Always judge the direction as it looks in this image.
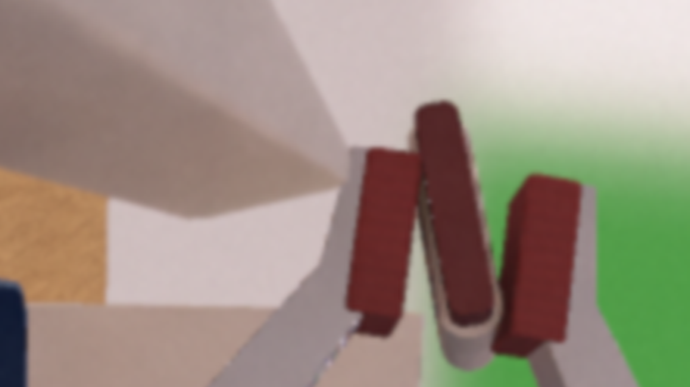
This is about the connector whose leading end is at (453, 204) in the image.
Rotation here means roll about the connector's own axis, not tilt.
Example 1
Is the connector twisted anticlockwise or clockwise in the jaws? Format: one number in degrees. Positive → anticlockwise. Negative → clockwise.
17.0
